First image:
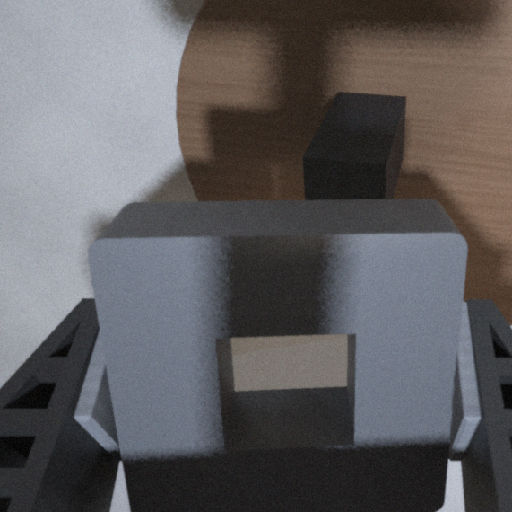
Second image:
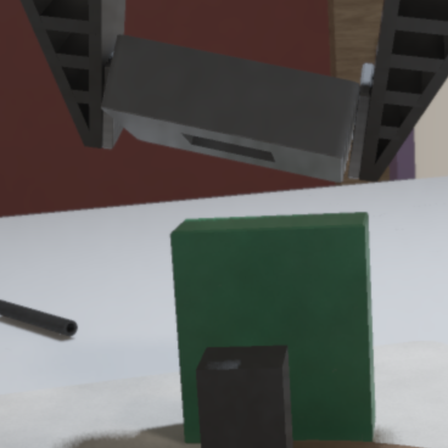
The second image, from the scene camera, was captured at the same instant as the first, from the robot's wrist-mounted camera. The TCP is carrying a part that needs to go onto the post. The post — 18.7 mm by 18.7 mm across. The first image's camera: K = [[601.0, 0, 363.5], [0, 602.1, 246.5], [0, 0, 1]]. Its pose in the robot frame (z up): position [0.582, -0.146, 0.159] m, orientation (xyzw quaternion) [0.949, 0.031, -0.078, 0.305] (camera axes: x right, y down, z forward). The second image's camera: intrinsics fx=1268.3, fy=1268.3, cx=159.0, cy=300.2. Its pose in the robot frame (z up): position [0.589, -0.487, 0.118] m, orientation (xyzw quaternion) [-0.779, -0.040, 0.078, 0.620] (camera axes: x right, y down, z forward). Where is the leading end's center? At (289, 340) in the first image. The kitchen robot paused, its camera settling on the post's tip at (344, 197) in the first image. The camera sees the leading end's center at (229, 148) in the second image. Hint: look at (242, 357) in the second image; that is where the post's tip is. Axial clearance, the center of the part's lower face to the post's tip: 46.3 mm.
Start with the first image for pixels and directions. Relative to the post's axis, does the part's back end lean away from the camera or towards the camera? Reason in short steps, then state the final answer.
Leading end at (289, 340)
10 mm back along its center line: (288, 374)
If it were straight, that would be at (272, 385)
The difference has a component of 12.9 px towards the camera
At about 4.29 px/mm, that's 12.9 / 4.29 = 3.0 mm
Its back end leans asin(3.0 / 10) = 17° that way, so its leading end points away from the camera
Final answer: towards
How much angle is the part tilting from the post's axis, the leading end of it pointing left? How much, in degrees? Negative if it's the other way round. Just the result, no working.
+10
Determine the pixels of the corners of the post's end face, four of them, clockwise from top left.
(302, 157), (386, 164), (383, 235), (306, 227)
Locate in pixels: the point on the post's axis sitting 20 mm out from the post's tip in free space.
(325, 248)
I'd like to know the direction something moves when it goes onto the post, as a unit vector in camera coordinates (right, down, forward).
[0.17, -0.57, 0.80]
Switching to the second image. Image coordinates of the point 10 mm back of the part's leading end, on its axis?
(240, 102)
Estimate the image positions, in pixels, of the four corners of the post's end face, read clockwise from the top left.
(206, 347), (287, 345), (282, 367), (195, 370)
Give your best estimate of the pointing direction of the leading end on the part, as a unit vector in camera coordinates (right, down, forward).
[-0.22, 0.97, 0.03]
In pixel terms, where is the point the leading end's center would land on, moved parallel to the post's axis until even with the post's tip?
(242, 357)
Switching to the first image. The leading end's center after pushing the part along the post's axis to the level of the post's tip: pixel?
(343, 198)
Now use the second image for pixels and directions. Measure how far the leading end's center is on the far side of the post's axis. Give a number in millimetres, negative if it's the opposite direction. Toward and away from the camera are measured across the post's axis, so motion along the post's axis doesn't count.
-0.2
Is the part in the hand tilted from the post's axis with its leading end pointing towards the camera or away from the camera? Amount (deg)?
12° towards
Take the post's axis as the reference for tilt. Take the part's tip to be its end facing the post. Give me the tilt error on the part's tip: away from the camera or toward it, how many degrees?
Toward the camera, 12°
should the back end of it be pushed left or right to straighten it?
left
